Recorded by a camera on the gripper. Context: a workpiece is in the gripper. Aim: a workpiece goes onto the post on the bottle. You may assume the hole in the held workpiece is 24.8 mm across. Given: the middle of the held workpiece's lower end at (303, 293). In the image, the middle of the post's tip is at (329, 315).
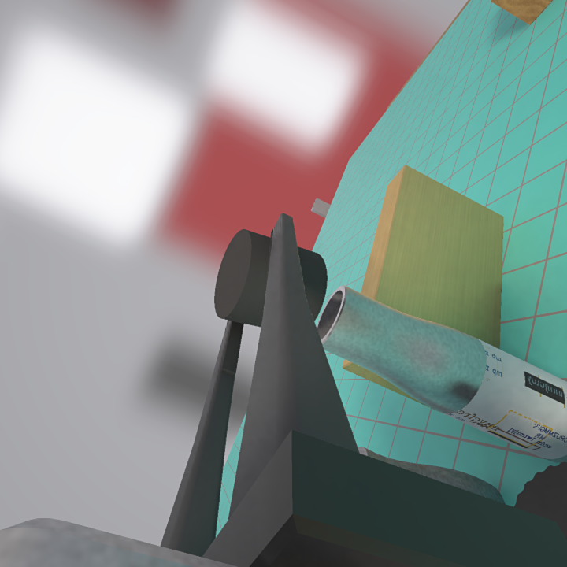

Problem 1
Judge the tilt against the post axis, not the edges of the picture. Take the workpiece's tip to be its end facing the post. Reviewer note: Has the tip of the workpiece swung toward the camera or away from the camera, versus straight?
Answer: The tip has swung 18° away from the camera.
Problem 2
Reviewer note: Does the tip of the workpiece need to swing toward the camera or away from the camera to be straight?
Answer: The tip needs to swing 18° toward the camera.
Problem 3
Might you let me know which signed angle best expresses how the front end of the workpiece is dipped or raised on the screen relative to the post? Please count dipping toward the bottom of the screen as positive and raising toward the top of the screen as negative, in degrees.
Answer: -9°
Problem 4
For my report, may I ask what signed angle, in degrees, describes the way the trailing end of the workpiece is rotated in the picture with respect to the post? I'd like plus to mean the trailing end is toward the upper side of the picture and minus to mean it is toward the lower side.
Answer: -9°
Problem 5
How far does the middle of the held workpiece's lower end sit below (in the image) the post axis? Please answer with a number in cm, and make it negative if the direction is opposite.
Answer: -0.31
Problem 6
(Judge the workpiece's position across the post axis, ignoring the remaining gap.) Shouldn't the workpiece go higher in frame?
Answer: No
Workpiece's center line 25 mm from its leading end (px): (235, 274)
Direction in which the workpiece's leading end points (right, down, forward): [0.87, 0.24, 0.43]
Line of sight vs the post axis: 75°
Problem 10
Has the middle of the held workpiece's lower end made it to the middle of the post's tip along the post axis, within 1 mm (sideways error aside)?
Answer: No
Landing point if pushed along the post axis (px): (333, 307)
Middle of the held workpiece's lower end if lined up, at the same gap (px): (299, 301)
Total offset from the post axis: 0.33 cm
